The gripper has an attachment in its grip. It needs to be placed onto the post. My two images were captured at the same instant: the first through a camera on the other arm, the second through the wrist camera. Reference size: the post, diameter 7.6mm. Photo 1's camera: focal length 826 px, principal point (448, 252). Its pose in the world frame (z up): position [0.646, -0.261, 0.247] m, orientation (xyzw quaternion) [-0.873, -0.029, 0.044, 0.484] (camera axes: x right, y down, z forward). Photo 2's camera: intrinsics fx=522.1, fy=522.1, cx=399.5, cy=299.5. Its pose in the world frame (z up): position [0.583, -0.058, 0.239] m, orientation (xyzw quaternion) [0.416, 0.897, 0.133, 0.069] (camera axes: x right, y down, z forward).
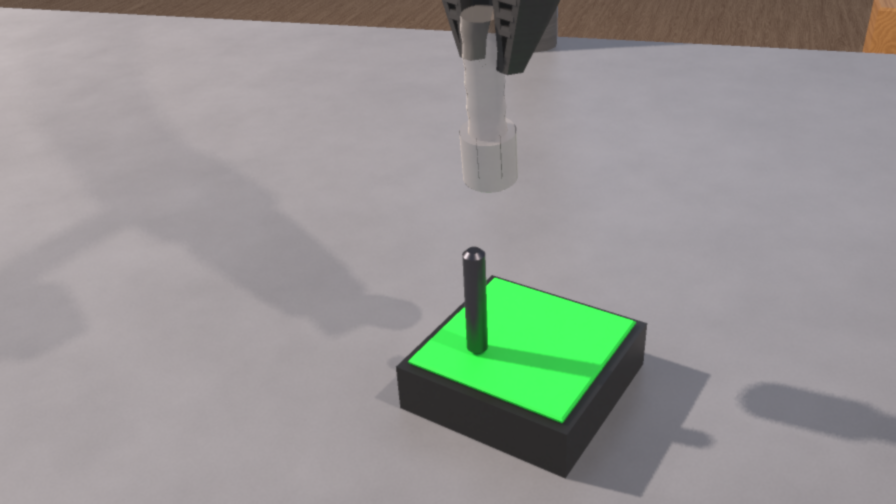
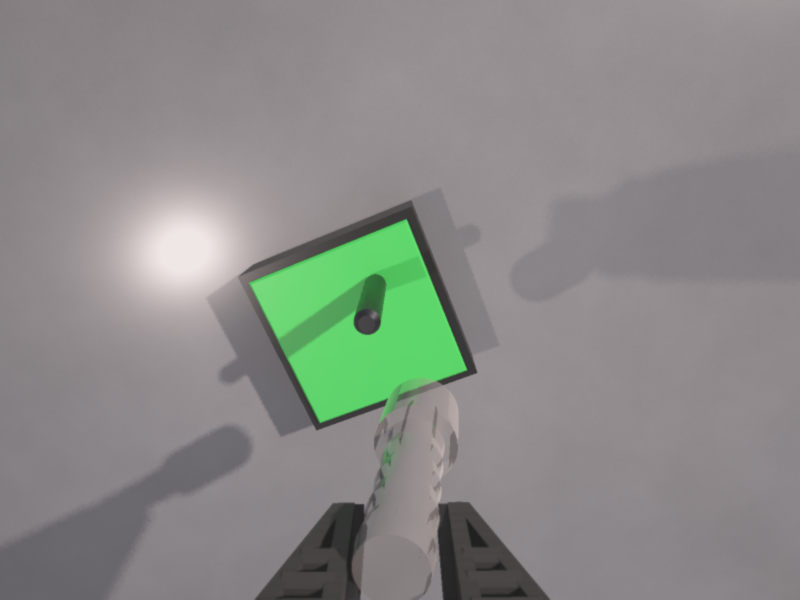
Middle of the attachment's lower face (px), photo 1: (490, 176)
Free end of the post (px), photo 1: (473, 250)
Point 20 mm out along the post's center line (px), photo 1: (471, 195)
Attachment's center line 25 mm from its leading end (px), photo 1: (486, 112)
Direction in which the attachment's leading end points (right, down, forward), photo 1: [0.08, 0.76, 0.65]
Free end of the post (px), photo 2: (366, 323)
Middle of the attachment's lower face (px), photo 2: (421, 412)
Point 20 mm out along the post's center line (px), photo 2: (360, 353)
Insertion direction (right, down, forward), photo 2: [0.01, -0.30, 0.96]
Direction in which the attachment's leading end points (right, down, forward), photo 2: [0.12, -0.18, 0.98]
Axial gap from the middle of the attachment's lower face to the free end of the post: 14.7 mm
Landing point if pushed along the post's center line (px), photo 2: (420, 386)
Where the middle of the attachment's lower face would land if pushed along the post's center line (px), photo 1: (491, 214)

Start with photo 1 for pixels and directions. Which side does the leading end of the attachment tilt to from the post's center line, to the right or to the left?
Right

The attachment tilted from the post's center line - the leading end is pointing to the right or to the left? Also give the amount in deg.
2° right

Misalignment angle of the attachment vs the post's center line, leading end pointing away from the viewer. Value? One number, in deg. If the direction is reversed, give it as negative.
9

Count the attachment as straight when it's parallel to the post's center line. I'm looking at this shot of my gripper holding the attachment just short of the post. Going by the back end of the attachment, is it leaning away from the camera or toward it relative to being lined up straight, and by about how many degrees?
Toward the camera, 9°

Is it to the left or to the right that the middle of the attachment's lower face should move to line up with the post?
Left

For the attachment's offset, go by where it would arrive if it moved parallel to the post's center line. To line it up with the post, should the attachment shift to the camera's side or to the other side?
the camera's side

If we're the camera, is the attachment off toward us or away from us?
away from us
